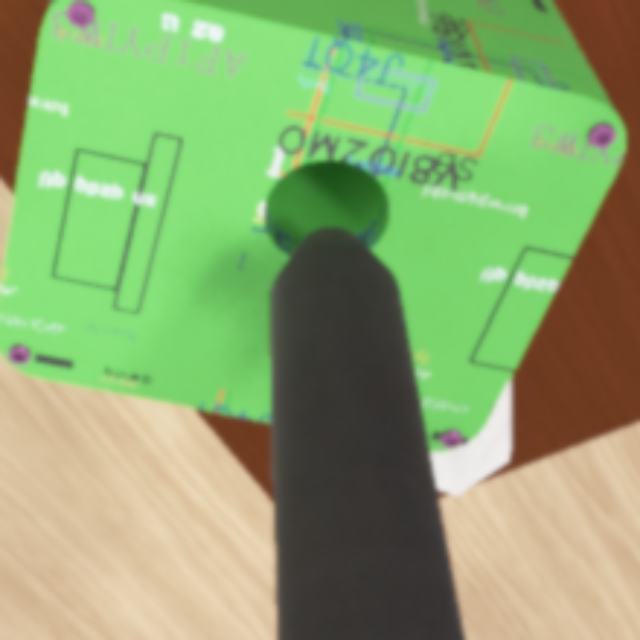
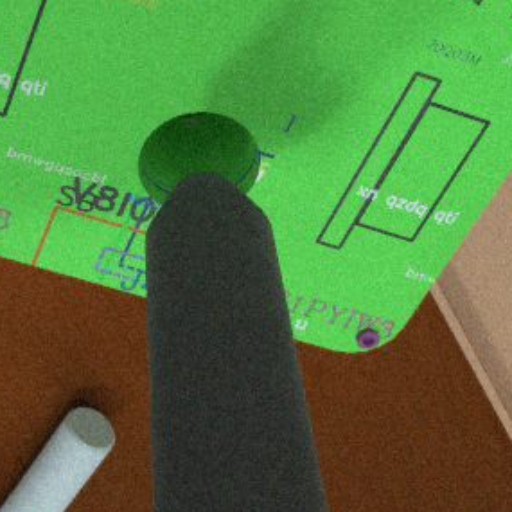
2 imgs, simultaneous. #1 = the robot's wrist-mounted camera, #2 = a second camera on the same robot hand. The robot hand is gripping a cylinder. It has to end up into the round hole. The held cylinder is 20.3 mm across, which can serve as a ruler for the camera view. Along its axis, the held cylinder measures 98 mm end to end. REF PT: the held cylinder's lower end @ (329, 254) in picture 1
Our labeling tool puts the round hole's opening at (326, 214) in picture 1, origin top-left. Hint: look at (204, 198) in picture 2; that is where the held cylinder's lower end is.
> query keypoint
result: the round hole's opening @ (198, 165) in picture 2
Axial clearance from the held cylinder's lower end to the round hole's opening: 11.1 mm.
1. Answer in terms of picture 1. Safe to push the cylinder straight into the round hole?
No. Move the cylinder 0.6 mm nearer to the camera. Then push it straight in.
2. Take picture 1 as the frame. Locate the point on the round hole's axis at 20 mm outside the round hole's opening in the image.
(333, 284)
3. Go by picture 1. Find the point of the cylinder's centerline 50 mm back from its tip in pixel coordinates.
(354, 487)
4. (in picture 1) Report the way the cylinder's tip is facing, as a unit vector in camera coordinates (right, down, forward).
[0.01, -0.56, 0.83]
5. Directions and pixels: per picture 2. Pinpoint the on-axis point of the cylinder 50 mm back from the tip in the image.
(229, 421)
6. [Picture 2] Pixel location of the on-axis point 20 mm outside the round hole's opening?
(207, 233)
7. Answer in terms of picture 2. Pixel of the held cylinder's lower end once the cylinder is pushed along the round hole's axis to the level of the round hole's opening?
(199, 162)
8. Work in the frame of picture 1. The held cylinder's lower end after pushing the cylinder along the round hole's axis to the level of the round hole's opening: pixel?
(326, 217)
